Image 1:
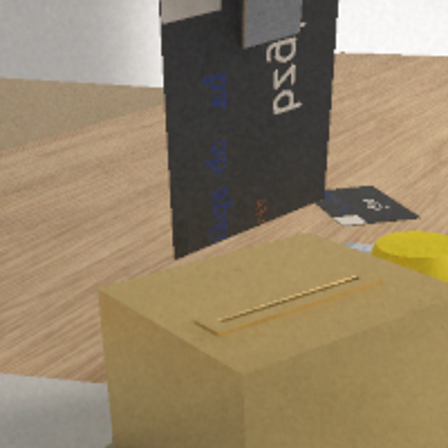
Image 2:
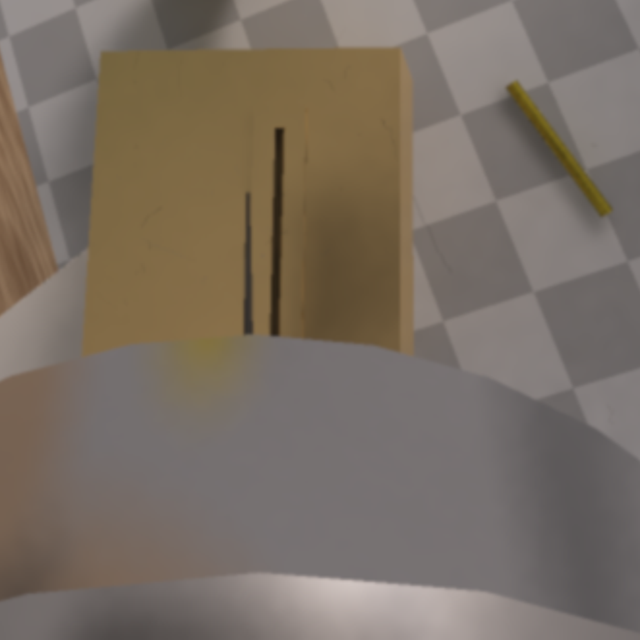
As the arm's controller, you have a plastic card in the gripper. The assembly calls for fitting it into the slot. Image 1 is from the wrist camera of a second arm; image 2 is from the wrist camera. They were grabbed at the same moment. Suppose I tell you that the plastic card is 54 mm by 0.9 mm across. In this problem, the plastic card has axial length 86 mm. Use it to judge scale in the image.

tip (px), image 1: (252,227)
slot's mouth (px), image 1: (293,297)
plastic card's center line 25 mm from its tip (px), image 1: (253,153)
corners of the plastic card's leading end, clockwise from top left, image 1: (178,257), (319,199), (320,200), (179,258)
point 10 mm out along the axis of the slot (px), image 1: (293,267)
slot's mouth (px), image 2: (276,239)
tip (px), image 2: (245,319)
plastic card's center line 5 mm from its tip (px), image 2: (245,328)
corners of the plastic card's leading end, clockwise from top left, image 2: (245,198), (250,198), (245,440), (241,440)
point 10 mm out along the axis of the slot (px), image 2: (266,242)
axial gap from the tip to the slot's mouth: 26.0 mm
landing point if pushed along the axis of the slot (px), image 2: (273,300)
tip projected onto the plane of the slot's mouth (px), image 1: (255,309)

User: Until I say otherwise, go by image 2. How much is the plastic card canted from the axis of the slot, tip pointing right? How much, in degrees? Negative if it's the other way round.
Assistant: -15

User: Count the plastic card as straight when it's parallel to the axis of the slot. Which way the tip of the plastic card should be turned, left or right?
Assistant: It should be turned to the right.

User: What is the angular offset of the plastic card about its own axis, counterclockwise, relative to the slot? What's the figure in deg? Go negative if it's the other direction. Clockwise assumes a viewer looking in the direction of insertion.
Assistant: 0

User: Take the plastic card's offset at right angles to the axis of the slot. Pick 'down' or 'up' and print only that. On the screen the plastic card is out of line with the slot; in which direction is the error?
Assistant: down

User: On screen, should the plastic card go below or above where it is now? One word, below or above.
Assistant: above

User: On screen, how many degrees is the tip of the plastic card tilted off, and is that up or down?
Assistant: 9°, up

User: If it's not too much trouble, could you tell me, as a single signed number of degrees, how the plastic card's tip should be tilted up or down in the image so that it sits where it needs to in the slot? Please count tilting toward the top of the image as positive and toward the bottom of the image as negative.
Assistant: -9°

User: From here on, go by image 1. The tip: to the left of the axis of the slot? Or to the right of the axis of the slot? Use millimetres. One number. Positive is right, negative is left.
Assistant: -11.9

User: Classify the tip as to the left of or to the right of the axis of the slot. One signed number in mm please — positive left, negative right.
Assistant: 11.9
